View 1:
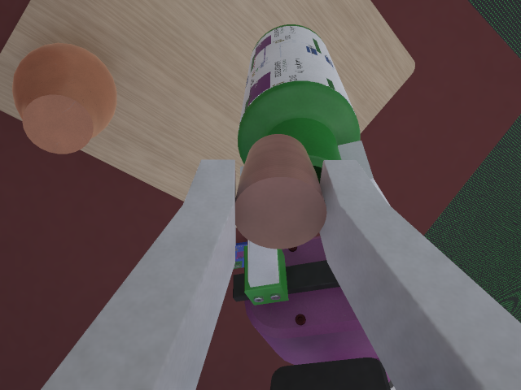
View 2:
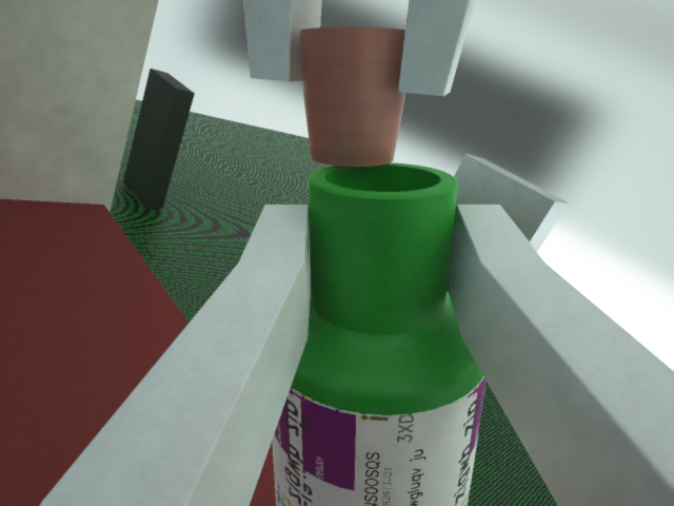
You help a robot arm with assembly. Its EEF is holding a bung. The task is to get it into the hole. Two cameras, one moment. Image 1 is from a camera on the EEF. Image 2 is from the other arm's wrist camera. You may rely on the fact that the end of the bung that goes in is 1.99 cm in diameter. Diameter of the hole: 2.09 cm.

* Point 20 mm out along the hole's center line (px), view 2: (387, 57)
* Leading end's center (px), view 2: (352, 158)
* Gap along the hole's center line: 0.7 mm
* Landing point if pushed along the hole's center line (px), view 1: (277, 160)
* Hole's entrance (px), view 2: (382, 176)
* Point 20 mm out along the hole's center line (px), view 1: (309, 241)
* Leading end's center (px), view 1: (277, 161)
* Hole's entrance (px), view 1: (304, 194)
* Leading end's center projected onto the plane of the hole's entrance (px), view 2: (352, 161)

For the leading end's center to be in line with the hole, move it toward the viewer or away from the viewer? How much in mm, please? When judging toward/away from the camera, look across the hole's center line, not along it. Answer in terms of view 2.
13.2 mm toward

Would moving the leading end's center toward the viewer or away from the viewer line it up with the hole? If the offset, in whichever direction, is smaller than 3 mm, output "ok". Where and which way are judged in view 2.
Toward
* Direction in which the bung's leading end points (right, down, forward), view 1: [0.02, -0.58, 0.81]
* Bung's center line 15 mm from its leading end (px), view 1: (278, 192)
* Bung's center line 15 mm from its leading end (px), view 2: (354, 81)

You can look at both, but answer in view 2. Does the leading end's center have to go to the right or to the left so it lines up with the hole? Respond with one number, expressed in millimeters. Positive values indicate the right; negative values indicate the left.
5.9
